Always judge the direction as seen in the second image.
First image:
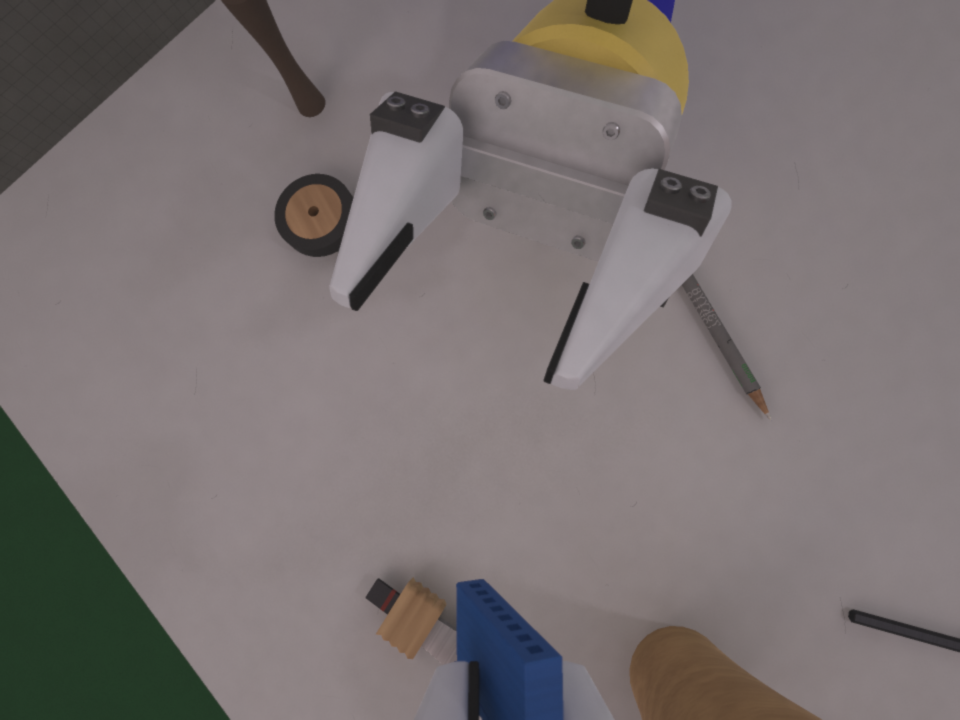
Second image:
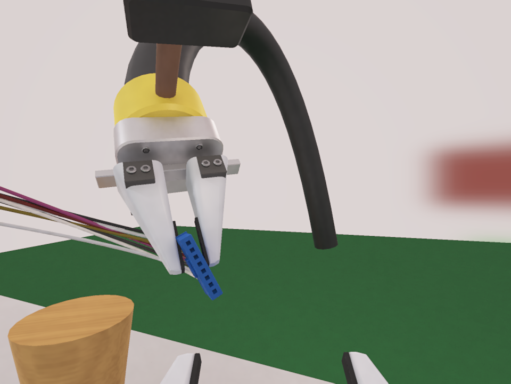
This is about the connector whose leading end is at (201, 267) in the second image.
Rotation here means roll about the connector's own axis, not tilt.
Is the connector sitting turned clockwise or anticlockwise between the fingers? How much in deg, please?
20 degrees anticlockwise
